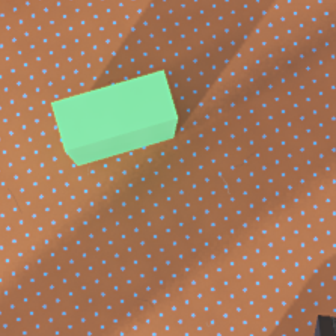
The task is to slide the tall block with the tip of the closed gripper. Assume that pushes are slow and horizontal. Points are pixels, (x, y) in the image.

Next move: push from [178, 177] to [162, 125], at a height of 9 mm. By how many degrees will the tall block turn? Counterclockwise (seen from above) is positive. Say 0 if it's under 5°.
27
